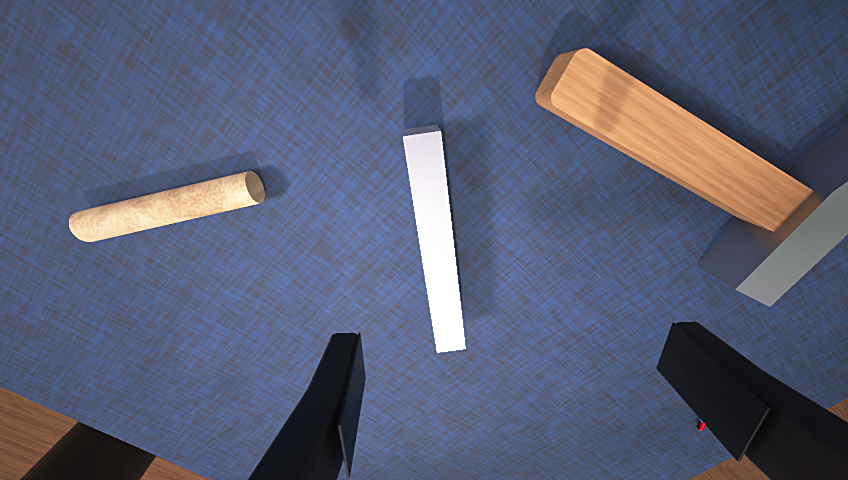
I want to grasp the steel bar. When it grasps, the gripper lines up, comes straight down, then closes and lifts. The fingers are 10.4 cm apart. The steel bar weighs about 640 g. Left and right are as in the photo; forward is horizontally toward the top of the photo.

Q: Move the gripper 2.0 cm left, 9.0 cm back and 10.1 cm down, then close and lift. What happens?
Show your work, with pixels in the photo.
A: Open fingertips: [363, 351] and [506, 346]
Their height above the table: 1.1 cm
Way in: clear.
Between the pads: nothing. They close 0.6 cm to the side of it.
Answer: The fingers miss it, and close on air.
